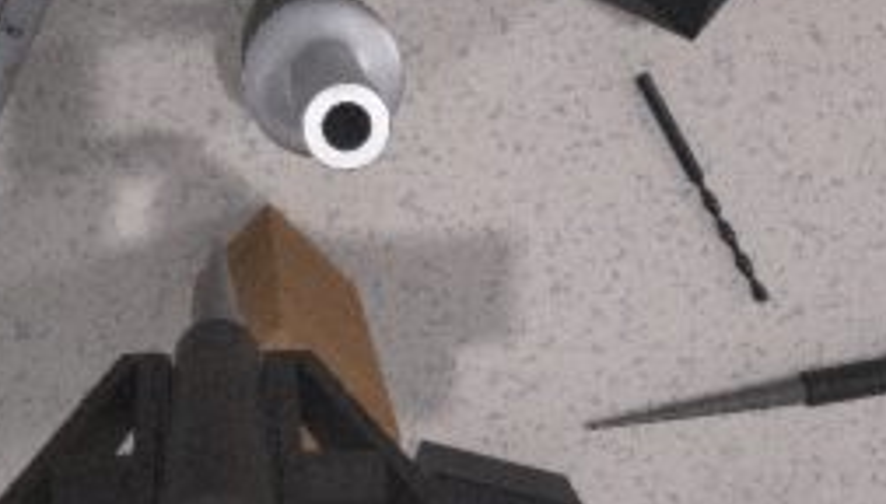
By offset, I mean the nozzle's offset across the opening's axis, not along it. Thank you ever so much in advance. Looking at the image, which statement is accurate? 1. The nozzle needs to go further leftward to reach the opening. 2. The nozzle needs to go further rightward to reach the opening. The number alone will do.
2

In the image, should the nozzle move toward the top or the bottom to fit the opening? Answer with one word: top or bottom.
top

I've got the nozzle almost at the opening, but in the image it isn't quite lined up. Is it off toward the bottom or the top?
bottom
